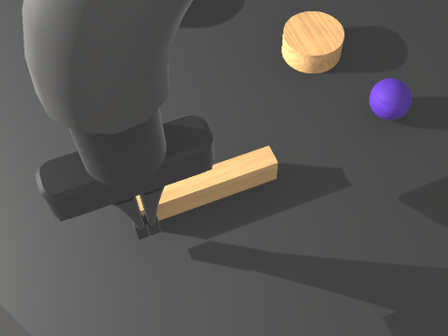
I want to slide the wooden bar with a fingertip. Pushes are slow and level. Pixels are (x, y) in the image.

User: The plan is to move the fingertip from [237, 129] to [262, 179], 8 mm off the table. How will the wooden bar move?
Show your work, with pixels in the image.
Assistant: In the image, it goes mostly down.
The center of mass is at [204, 186].
The push's line passes right of the center of mass.
Pushing down, right of the center of mass, turns it clockwise.
Answer: It slides, and turns clockwise by about 20° (seen from above).
